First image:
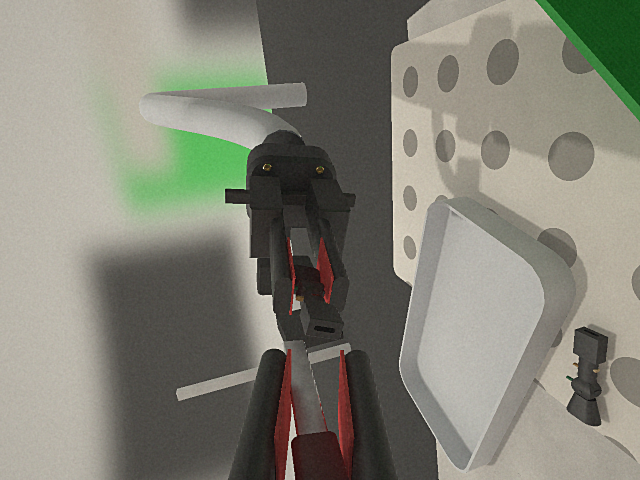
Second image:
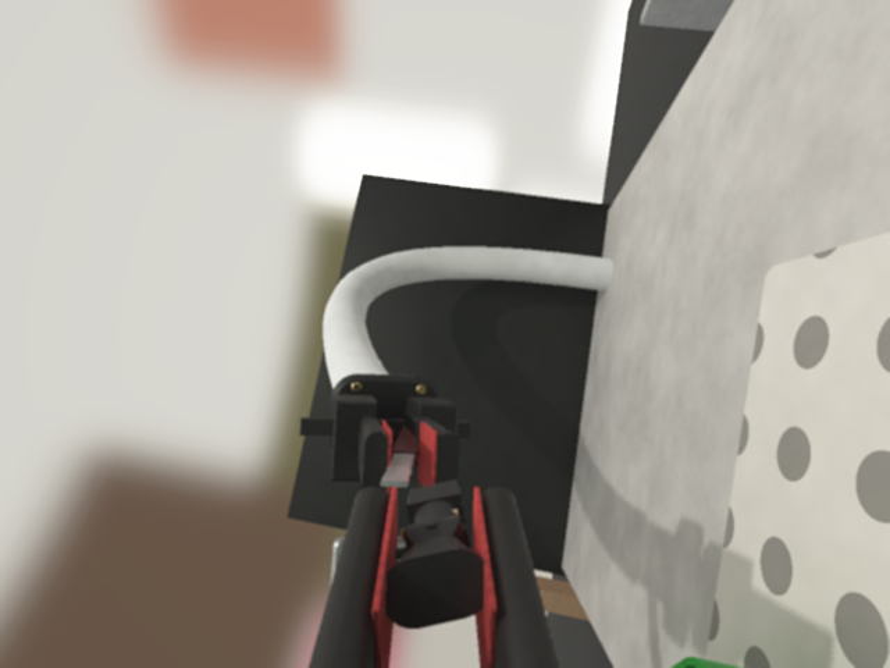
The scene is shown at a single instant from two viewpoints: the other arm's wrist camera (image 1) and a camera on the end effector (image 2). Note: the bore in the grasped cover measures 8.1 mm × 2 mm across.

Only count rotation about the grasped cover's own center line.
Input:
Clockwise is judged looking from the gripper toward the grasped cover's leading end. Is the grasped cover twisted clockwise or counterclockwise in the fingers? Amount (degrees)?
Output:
Counterclockwise, 12°
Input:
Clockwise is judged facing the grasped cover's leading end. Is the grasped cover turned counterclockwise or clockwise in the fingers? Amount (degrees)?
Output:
Clockwise, 12°
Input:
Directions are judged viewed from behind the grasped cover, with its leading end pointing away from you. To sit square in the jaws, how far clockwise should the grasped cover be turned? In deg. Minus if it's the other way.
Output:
12
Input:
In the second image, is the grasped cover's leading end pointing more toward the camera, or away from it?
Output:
Away
